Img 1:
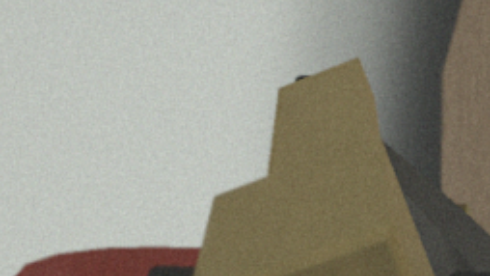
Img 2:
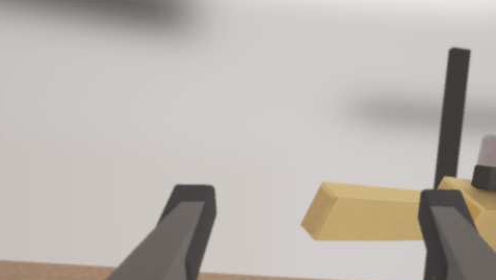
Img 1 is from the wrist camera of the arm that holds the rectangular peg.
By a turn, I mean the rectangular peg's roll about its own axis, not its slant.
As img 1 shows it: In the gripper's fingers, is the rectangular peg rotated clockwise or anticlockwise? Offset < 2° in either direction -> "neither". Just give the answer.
anticlockwise
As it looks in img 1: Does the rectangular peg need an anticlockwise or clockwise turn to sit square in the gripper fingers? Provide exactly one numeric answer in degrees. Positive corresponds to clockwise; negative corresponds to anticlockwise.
+22
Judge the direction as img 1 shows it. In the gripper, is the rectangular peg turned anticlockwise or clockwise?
anticlockwise
